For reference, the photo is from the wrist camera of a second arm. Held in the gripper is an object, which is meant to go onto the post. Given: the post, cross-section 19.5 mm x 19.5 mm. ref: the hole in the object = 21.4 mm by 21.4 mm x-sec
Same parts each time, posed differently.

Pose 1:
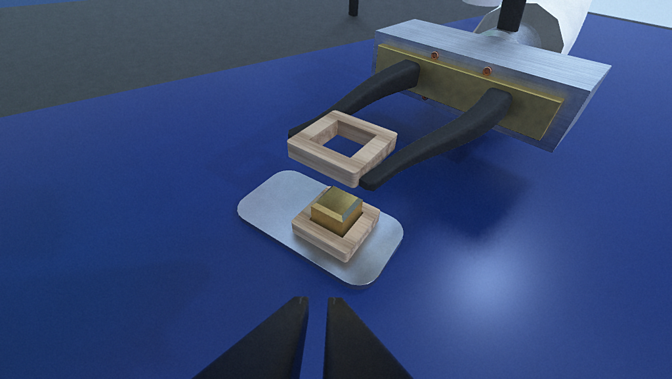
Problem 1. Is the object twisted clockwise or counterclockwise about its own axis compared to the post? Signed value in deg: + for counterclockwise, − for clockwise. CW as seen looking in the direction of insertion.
-2

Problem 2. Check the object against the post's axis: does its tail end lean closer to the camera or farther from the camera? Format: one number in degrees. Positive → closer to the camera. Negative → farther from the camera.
0

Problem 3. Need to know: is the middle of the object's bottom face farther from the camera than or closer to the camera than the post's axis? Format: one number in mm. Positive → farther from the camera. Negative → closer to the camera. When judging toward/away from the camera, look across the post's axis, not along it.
3
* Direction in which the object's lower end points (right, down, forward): [-0.02, 0.73, 0.68]

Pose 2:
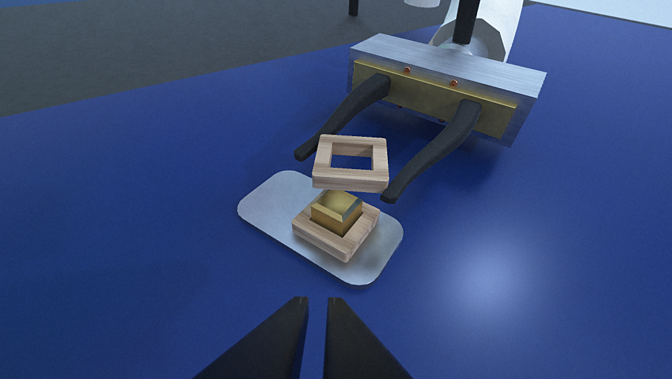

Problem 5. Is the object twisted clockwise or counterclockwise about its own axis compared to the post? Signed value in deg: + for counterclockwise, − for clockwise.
29

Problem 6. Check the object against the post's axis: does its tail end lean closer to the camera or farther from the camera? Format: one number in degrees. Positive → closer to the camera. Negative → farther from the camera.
0

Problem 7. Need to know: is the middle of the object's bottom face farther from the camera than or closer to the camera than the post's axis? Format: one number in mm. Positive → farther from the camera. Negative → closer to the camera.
13
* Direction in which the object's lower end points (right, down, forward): [-0.02, 0.73, 0.68]

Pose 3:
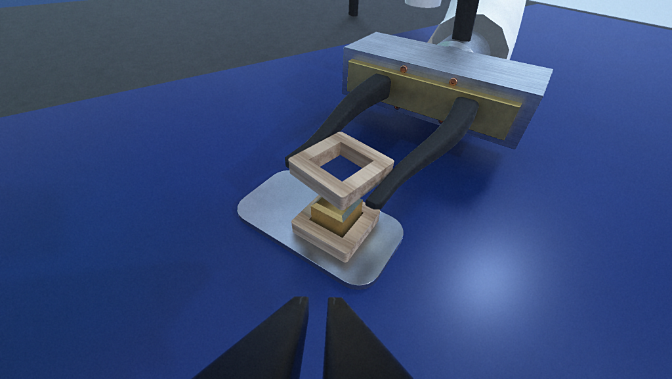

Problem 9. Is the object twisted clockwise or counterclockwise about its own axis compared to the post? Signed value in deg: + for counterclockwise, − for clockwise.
-11

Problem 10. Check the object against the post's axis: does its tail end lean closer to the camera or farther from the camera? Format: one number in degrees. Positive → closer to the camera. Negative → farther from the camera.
0

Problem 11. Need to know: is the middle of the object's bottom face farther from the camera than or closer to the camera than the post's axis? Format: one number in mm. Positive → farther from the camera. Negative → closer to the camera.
2
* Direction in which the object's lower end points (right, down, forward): [-0.02, 0.73, 0.68]

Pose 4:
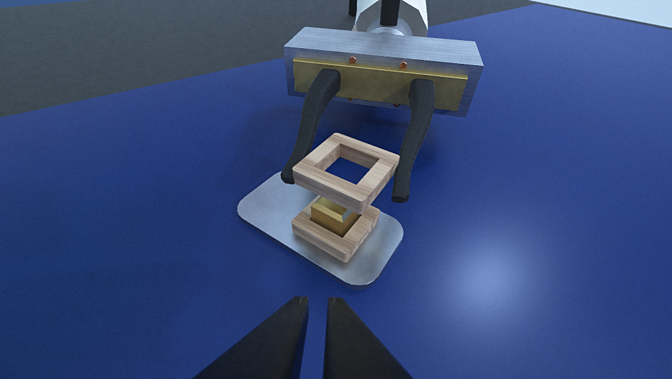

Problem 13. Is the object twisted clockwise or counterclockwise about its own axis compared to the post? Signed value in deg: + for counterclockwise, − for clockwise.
1

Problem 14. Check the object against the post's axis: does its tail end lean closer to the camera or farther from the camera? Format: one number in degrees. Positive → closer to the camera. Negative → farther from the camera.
0

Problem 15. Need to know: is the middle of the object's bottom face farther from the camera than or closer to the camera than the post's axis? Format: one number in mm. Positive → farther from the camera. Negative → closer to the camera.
-3
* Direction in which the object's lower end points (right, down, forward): [-0.02, 0.73, 0.69]

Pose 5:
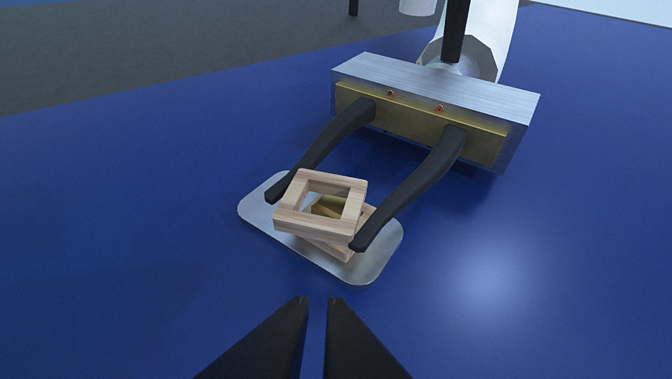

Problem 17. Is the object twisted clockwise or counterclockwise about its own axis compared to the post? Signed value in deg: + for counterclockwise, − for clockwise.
19

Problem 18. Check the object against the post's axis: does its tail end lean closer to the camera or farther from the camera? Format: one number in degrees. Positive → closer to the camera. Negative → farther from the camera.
0

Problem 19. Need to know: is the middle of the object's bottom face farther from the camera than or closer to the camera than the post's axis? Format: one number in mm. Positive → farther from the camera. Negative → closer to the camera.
-11
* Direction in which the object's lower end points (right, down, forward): [-0.02, 0.73, 0.68]

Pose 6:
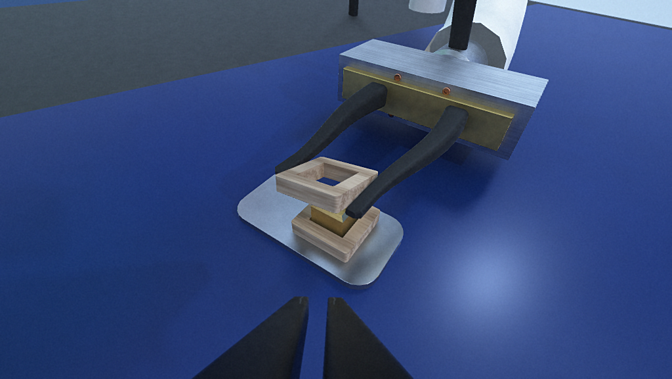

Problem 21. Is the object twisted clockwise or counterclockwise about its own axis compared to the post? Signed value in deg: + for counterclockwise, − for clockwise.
-2

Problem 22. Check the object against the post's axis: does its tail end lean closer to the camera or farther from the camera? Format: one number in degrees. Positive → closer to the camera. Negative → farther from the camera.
-18

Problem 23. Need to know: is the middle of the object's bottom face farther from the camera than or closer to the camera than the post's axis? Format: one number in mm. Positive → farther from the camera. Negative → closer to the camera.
-3
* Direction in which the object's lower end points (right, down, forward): [-0.03, 0.91, 0.42]

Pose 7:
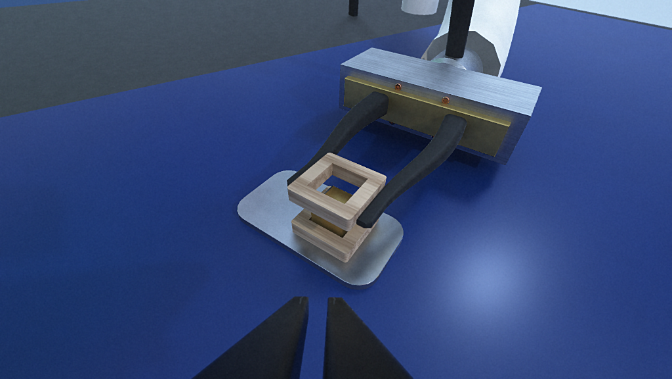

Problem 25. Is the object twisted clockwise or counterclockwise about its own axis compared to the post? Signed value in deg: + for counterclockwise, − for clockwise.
0

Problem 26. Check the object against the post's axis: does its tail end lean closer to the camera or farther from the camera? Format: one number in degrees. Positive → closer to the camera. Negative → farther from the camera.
0

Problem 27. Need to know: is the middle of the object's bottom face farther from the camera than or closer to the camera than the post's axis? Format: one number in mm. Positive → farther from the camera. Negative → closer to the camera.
0
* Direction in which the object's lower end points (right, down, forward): [-0.02, 0.73, 0.68]

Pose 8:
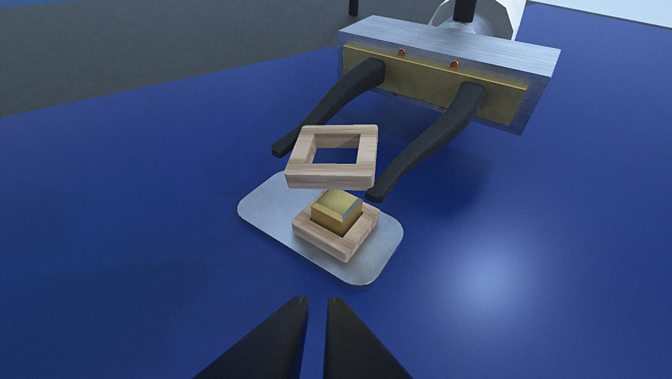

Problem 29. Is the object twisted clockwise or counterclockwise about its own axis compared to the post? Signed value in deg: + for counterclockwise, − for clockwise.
25

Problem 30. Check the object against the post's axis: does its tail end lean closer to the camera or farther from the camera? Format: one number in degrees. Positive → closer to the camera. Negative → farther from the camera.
1

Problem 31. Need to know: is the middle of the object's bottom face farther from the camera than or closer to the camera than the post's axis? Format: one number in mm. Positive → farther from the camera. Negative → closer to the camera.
-3
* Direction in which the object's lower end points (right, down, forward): [0.11, 0.72, 0.69]
